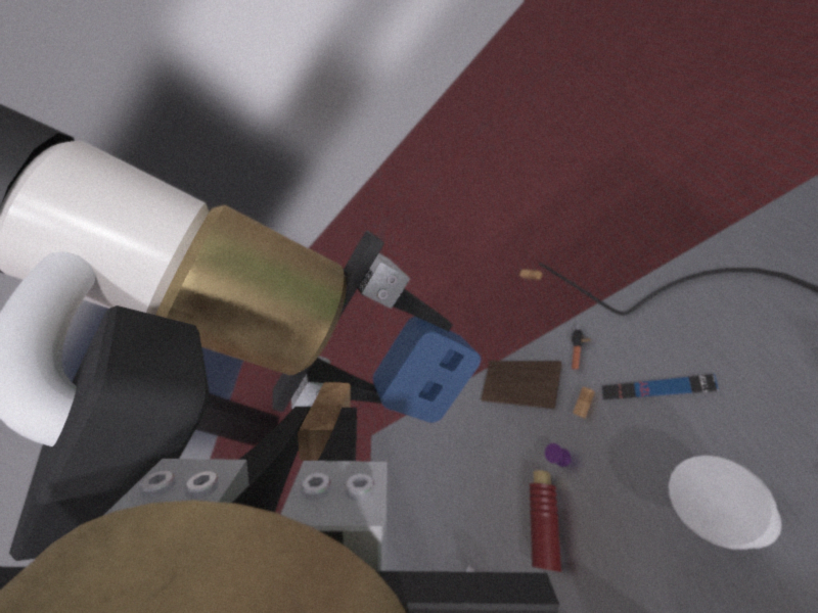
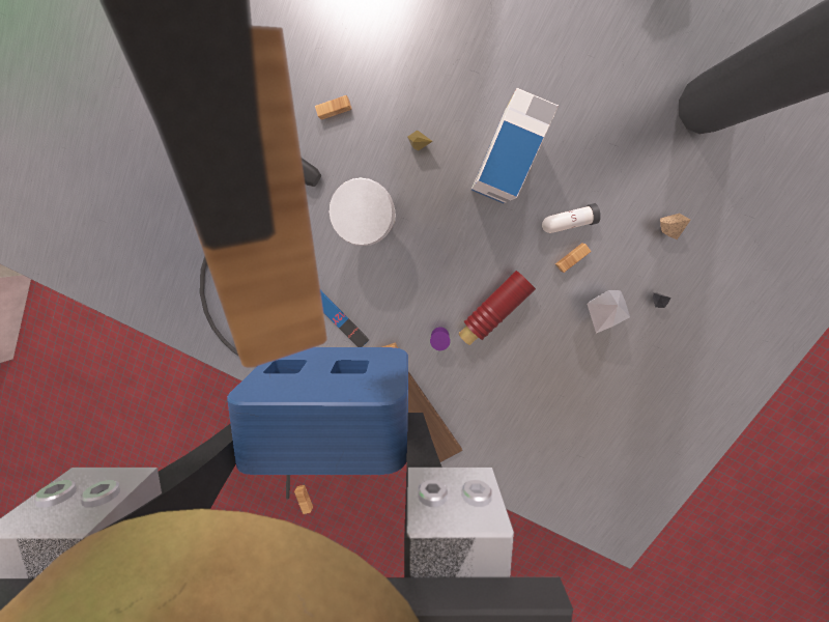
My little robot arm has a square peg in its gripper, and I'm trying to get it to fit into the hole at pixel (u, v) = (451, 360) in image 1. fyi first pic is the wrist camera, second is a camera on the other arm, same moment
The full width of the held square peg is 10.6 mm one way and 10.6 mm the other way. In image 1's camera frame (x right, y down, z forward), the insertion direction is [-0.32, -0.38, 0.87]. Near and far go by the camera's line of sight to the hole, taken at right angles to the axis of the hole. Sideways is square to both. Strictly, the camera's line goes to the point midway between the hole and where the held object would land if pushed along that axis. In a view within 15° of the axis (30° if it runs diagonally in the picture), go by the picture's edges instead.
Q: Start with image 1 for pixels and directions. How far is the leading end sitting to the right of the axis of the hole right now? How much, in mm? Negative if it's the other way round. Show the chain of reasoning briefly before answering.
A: Leading end at (336, 395), hole at (451, 360)
Gap along the axis ≈ 32.1 mm
Pushed straight in, it lands at (326, 354)
Its miss has a component of 105.4 px to the left
Scale that way ≈ 2.0 px/mm
Offset = 105.4 / 2.0 = 52.7 mm
Answer: -52.7

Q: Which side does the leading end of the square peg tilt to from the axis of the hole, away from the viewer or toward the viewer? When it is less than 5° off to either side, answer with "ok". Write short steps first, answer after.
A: Leading end at (336, 395)
30 mm back along its center line: (318, 440)
If it were straight, that would be at (350, 451)
The difference has a component of 21.5 px toward the viewer
At about 2.46 px/mm, that's 21.5 / 2.46 = 8.7 mm
Its tail end leans asin(8.7 / 30) = 17° that way, so its leading end points away from the viewer
Answer: Away

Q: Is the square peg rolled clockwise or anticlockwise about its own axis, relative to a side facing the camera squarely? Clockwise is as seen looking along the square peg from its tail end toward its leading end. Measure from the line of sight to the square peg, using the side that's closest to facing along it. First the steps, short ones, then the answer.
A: Across its leading end, its midline runs from (322, 395) to (350, 395)
Square to the camera, that would run from (323, 390) to (349, 400)
So it's rolled about 21° anticlockwise
Answer: Anticlockwise

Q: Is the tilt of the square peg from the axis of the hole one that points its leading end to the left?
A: No

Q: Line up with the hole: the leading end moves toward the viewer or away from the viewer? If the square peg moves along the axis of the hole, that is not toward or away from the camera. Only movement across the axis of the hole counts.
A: Away

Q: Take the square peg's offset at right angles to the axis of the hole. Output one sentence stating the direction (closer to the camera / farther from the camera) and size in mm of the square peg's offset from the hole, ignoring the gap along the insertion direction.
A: The square peg is 41.3 mm closer to the camera.

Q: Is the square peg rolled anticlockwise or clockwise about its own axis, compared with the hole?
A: Anticlockwise
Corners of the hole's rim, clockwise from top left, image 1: (449, 348), (464, 355), (453, 372), (438, 365)
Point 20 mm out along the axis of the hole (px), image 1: (468, 381)
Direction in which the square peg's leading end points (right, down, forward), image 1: [-0.01, -0.23, 0.97]
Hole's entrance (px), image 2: (285, 366)
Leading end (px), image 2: (278, 332)
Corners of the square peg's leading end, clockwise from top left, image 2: (228, 322), (304, 301), (329, 341), (243, 370)
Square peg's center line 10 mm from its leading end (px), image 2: (262, 266)
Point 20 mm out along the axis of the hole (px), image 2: (280, 306)
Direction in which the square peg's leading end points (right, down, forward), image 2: [-0.03, 0.81, 0.58]
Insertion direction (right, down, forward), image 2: [-0.01, 0.97, 0.25]
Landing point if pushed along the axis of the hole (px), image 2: (296, 527)

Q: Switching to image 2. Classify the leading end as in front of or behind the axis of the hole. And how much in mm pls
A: In front, 67.0 mm

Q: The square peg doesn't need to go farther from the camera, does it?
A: Yes, it does.
